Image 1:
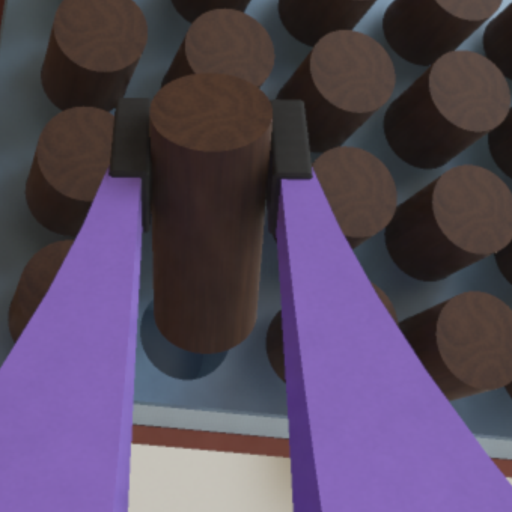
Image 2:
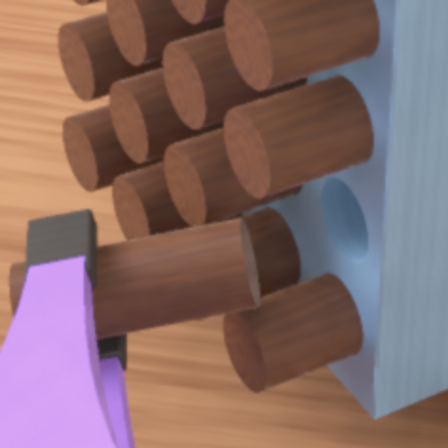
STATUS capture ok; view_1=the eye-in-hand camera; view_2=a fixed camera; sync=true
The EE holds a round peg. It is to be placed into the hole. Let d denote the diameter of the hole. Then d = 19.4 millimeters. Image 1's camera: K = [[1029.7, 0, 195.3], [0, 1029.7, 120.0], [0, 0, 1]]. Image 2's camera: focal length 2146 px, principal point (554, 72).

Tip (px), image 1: (205, 311)
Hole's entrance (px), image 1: (186, 332)
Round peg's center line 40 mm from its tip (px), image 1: (210, 150)
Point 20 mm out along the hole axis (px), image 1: (210, 313)
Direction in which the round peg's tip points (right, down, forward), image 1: [-0.01, 0.76, 0.64]
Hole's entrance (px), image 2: (344, 219)
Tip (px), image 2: (250, 262)
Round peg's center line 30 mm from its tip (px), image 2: (109, 290)
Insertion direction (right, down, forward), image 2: [0.81, -0.27, 0.52]
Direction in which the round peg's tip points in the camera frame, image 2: [0.98, -0.19, 0.04]
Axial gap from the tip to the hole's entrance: 23 mm
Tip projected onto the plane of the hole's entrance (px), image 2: (346, 227)
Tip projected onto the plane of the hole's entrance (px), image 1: (177, 334)
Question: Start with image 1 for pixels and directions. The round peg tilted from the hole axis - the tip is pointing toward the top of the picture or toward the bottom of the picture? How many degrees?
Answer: Down, 28°
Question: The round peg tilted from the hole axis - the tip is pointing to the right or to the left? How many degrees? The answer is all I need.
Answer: Right, 11°
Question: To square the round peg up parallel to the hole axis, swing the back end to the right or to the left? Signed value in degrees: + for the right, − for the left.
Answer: +11
